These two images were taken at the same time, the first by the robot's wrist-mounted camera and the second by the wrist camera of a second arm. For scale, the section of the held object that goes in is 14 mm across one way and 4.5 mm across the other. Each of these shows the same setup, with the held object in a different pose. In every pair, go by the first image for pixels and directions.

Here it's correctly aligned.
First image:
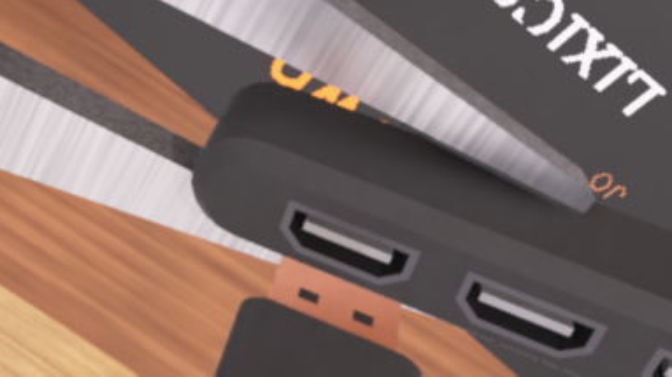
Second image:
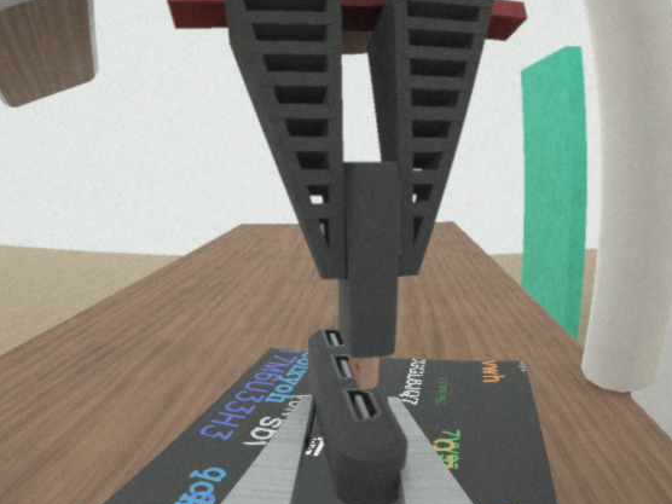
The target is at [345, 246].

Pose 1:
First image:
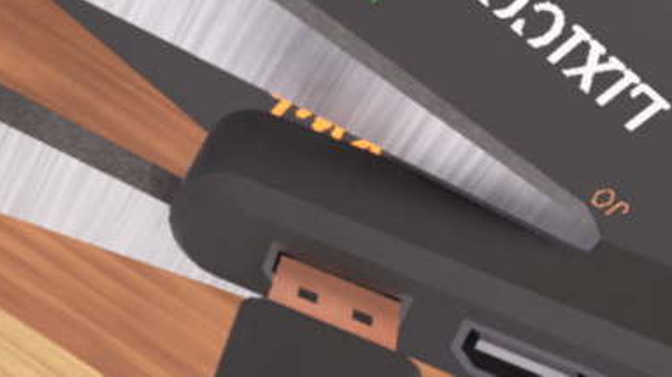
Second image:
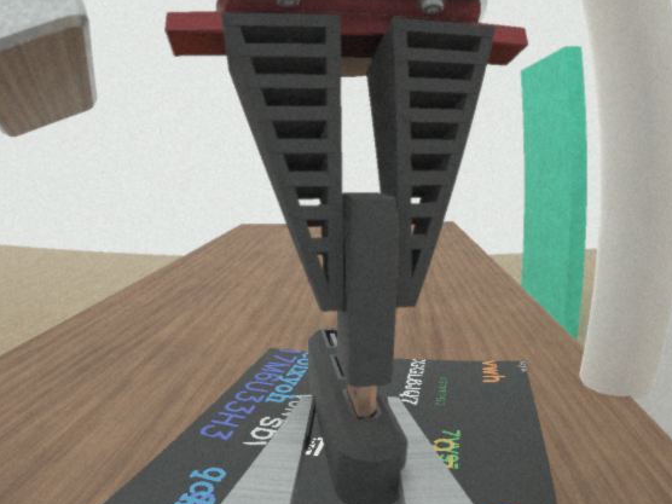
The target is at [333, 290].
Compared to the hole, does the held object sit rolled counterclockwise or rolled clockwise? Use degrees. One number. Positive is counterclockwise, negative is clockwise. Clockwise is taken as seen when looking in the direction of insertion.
0
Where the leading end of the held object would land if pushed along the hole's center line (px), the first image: [335, 290]

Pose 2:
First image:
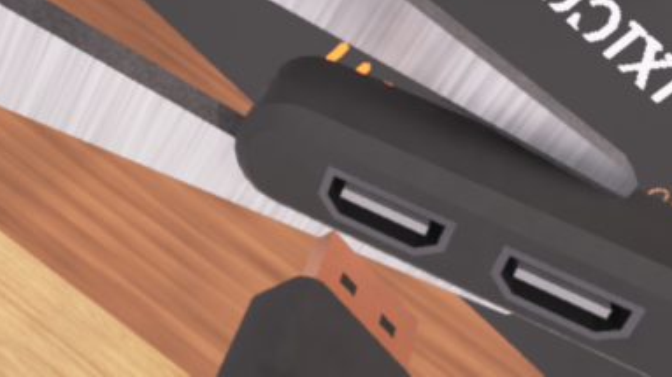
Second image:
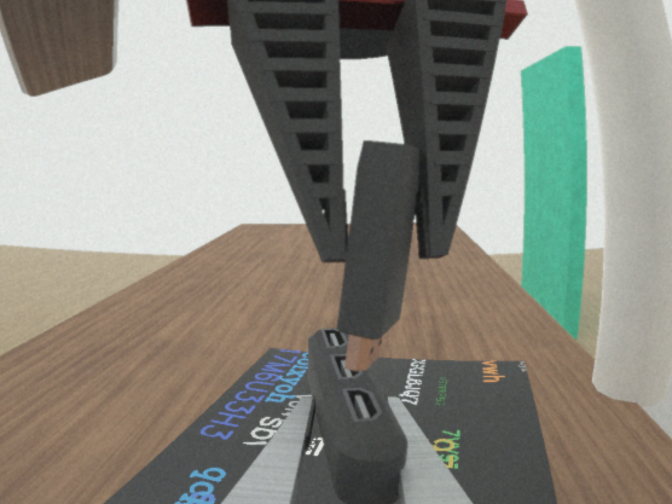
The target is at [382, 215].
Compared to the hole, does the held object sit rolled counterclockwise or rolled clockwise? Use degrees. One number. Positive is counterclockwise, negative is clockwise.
-31
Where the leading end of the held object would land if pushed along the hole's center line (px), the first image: [382, 215]

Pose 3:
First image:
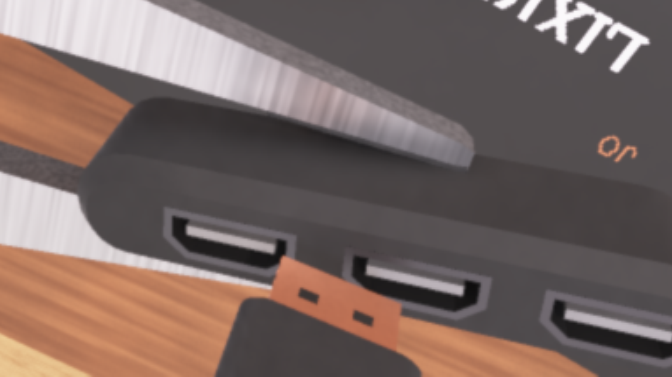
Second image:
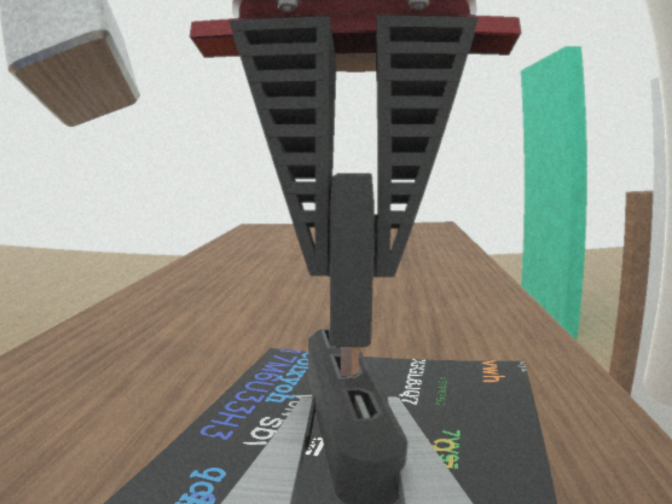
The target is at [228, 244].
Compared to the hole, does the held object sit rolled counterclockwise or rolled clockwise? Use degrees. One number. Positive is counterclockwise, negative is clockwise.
-13
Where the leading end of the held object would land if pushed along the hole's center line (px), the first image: [341, 266]
